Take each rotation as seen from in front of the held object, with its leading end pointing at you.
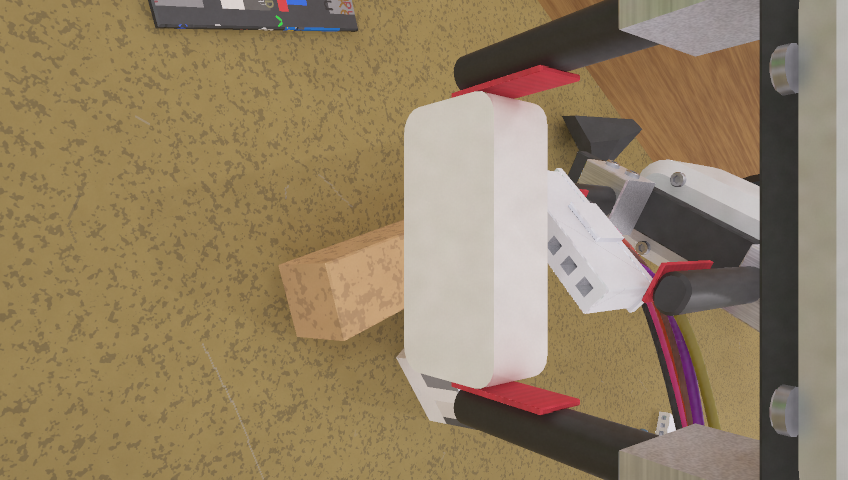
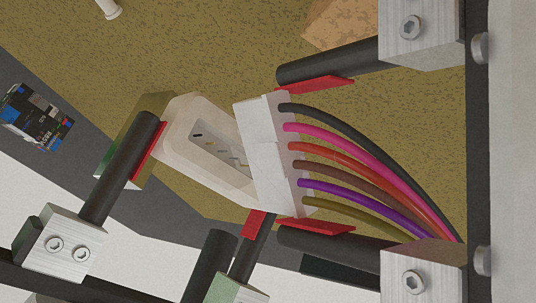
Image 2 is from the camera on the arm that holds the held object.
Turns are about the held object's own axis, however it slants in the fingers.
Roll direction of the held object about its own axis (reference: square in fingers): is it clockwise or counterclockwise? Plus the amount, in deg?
18 degrees clockwise
